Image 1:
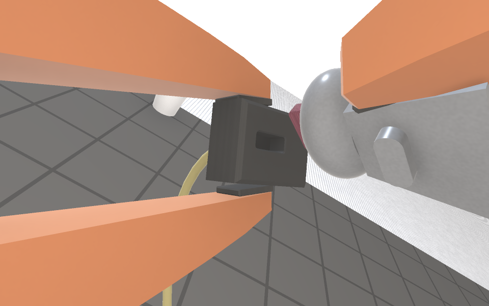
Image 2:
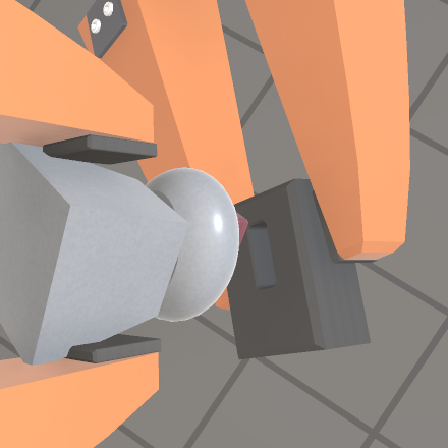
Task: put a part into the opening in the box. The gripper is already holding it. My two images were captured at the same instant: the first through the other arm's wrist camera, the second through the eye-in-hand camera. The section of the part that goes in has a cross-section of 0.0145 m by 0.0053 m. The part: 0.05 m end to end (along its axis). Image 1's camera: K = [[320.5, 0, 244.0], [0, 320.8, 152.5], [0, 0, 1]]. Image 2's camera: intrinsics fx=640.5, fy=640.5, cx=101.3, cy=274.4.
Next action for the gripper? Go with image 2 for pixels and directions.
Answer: Twist the part 42.8° anticlockwise, as seen from its rear end. Shift the part 2 mm toward the bottom of the picture and 4 mm further from the camera. Then push it straight in.
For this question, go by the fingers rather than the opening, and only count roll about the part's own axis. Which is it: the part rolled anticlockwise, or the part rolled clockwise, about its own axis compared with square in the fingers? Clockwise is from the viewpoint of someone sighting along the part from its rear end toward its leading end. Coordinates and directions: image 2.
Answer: clockwise
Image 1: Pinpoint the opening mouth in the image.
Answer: (271,142)
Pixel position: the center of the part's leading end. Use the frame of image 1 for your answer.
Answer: (300,127)
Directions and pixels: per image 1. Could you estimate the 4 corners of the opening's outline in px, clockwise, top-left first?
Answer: (257,131), (285,137), (284,153), (256,148)
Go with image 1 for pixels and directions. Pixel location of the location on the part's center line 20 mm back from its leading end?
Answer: (362,123)
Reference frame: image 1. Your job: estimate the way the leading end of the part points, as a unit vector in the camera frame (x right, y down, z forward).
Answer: [-0.70, -0.01, 0.72]
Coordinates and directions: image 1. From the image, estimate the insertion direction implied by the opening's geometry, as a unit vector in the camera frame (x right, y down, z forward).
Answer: [-0.70, -0.01, 0.72]
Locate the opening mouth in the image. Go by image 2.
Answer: (260,255)
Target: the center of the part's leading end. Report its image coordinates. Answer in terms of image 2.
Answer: (230,244)
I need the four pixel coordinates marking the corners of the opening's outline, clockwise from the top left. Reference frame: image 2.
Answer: (247,226), (264,220), (275,284), (257,288)
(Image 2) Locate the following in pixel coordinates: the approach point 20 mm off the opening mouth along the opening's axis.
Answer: (192,257)
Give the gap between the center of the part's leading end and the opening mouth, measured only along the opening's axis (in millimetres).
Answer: 13 mm
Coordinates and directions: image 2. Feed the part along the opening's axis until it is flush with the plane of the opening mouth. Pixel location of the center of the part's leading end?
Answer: (273,243)
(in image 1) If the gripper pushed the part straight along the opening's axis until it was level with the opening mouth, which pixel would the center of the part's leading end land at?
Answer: (269,129)
